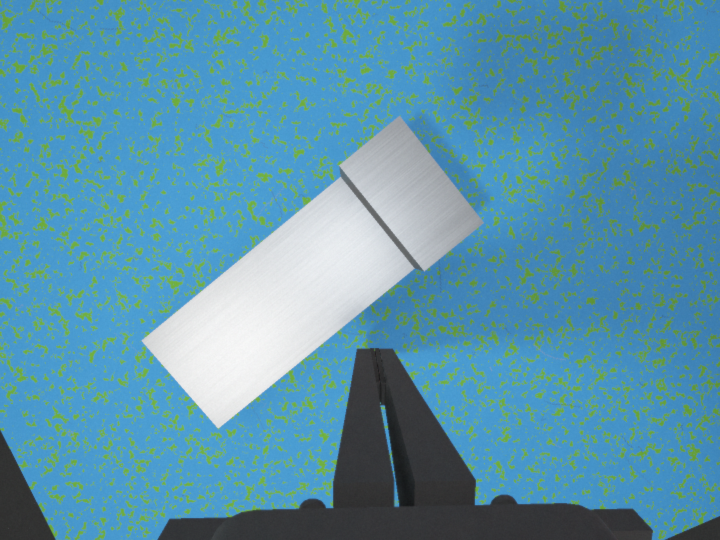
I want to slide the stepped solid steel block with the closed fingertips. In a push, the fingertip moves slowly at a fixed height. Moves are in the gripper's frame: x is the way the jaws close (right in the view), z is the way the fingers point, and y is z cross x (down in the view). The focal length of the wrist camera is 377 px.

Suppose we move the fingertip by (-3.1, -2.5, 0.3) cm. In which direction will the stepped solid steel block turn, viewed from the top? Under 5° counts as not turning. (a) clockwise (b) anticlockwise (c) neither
a
